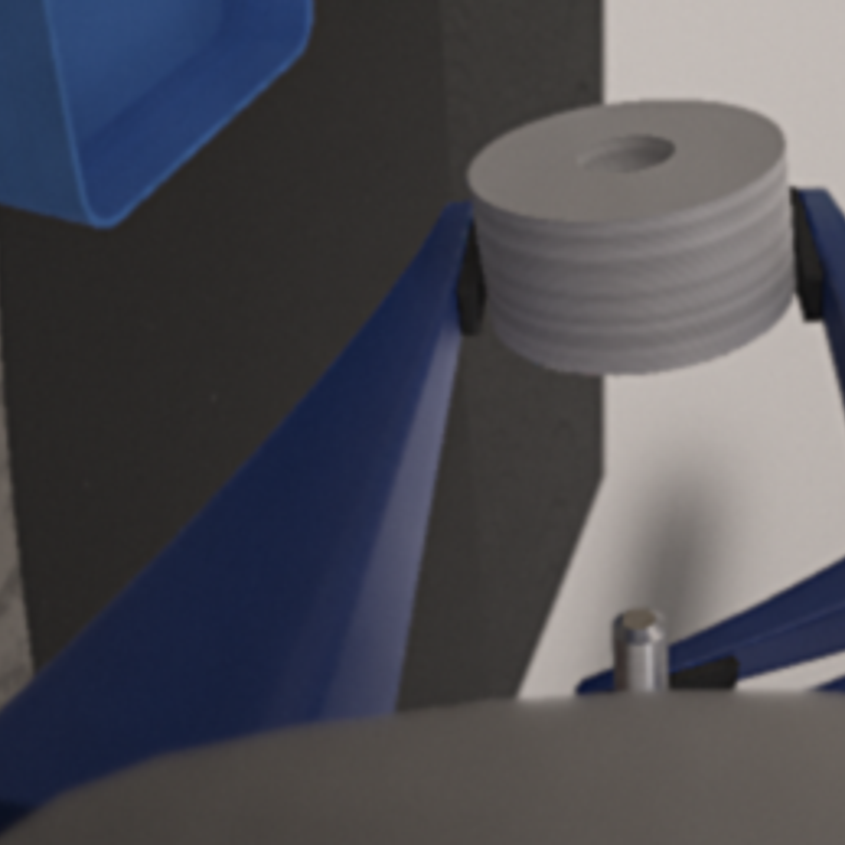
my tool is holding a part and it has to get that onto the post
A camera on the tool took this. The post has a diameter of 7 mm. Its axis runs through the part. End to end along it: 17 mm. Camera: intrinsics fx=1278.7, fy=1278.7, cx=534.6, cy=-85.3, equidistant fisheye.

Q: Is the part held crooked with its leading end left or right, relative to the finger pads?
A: right

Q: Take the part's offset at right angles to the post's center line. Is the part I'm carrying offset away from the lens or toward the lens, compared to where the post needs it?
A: It's offset away from the lens.

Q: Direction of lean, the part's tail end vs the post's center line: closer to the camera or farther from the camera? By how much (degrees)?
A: 2 deg farther

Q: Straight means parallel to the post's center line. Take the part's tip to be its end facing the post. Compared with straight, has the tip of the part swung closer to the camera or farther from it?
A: closer

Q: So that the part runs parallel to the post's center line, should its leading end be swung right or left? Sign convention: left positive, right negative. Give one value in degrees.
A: +4

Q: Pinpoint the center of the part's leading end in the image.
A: (643, 297)

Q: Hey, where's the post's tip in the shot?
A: (639, 618)

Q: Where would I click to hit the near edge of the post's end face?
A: (639, 630)

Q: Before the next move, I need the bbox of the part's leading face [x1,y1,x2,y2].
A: [492, 232, 795, 377]

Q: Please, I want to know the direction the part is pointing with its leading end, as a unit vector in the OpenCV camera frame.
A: [0.13, 0.98, 0.18]

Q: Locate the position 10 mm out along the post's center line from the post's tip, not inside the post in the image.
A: (637, 561)

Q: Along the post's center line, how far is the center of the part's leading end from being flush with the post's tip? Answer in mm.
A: 45.4 mm

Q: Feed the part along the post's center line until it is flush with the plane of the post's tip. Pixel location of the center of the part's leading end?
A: (650, 598)
